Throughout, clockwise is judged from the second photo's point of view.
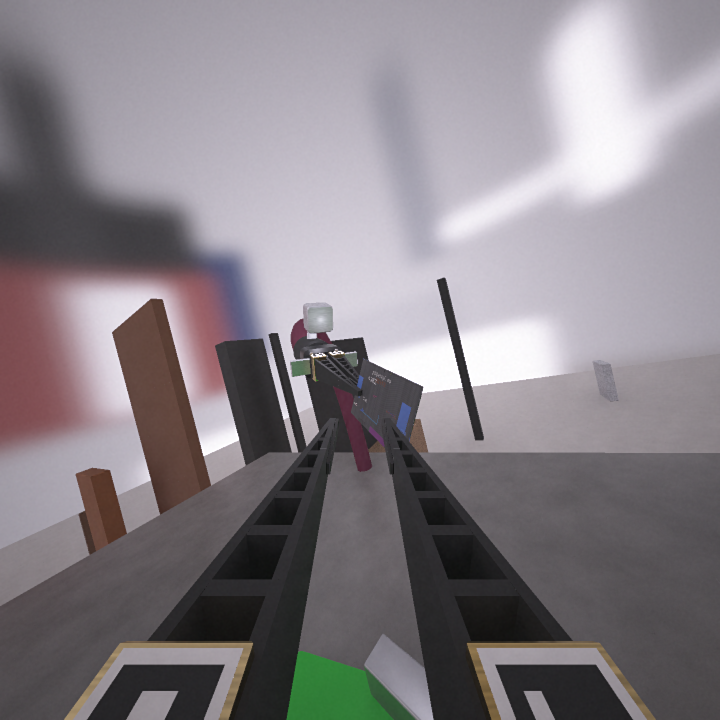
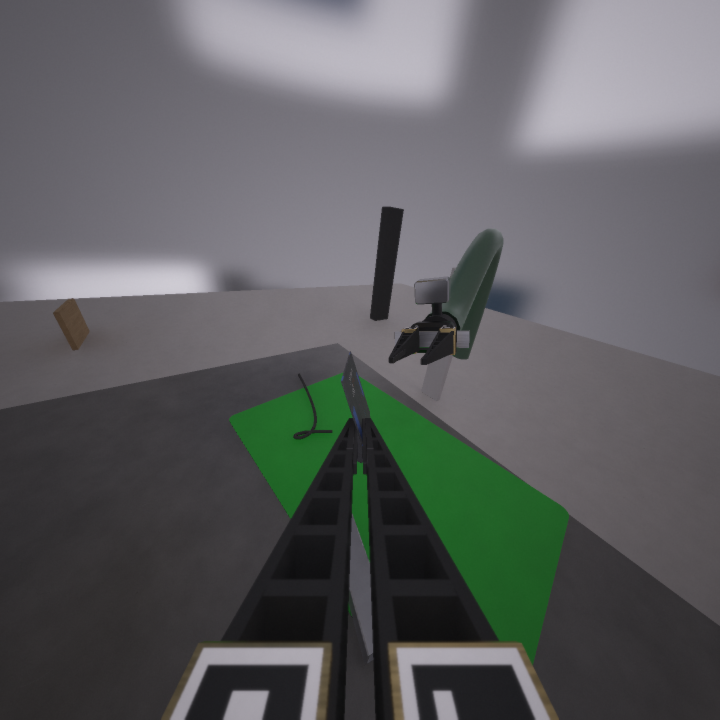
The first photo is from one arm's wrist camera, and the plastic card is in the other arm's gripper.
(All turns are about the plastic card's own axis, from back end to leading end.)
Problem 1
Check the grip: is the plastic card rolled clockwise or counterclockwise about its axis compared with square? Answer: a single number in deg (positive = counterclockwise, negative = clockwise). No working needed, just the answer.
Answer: 17
